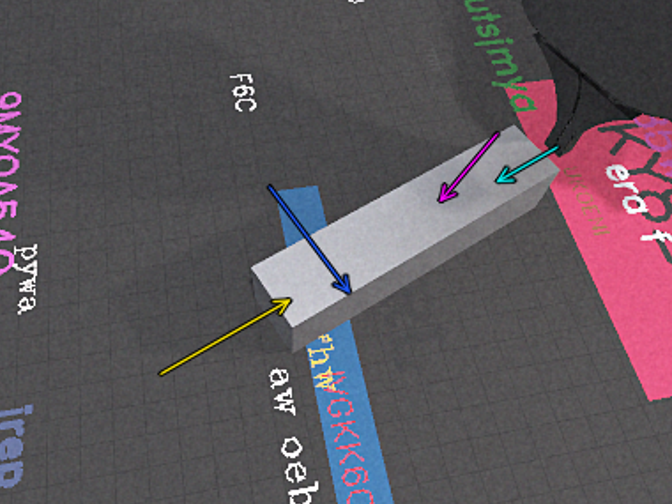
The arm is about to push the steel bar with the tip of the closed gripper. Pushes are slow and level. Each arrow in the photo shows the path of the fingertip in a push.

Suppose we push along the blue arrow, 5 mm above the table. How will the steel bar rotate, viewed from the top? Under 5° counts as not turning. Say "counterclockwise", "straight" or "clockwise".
counterclockwise
